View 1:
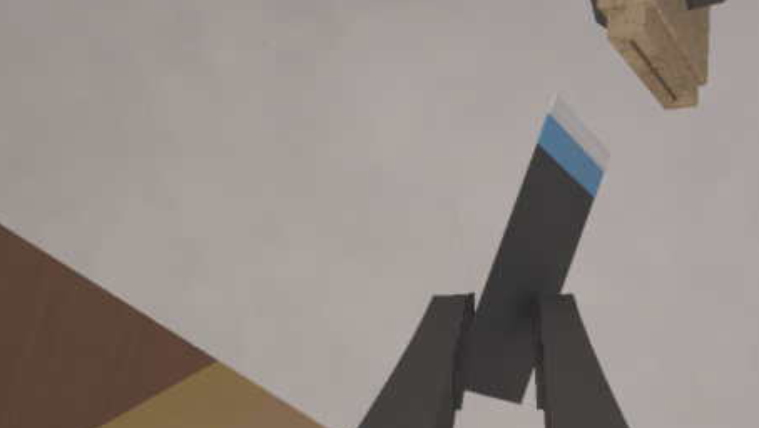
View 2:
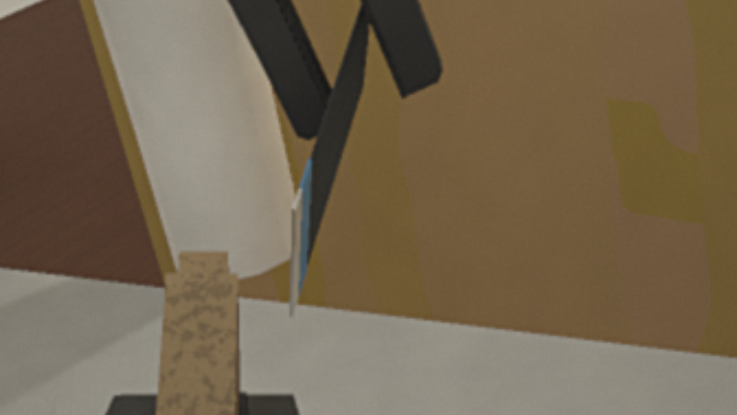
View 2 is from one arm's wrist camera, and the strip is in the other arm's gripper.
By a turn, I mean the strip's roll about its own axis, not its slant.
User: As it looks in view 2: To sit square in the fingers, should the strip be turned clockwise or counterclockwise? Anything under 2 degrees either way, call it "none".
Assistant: Counterclockwise
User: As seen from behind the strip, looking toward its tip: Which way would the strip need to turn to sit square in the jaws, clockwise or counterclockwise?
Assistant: Clockwise
